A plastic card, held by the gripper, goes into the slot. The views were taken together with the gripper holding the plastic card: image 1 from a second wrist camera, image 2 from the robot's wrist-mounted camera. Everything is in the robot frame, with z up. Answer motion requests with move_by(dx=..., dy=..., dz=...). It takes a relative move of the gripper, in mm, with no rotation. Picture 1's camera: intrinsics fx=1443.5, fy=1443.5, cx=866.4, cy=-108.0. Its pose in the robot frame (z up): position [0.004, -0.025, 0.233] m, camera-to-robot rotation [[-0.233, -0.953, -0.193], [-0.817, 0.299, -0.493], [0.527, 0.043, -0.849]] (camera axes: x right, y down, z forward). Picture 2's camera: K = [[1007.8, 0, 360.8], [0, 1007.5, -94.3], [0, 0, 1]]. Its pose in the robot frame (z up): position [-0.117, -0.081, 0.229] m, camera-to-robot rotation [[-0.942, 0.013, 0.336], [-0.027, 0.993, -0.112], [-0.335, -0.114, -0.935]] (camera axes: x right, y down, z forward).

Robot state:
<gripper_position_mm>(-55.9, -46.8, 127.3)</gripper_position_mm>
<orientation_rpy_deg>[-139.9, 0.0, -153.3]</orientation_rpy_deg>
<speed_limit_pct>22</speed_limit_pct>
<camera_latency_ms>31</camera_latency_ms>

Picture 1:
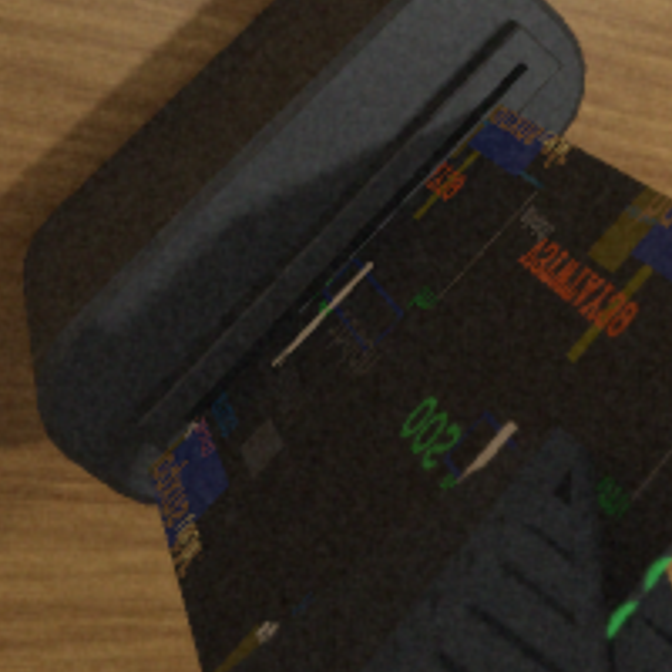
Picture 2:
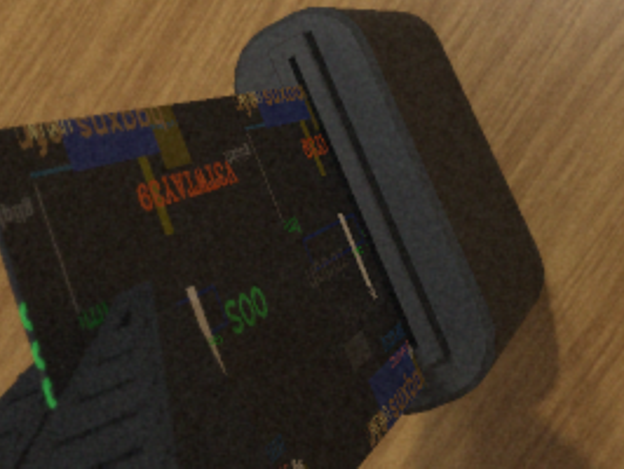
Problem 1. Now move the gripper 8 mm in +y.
move_by(dx=0.0, dy=8.0, dz=0.0)
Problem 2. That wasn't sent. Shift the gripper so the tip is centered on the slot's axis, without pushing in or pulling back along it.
move_by(dx=2.8, dy=-4.9, dz=0.0)
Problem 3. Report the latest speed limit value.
22%
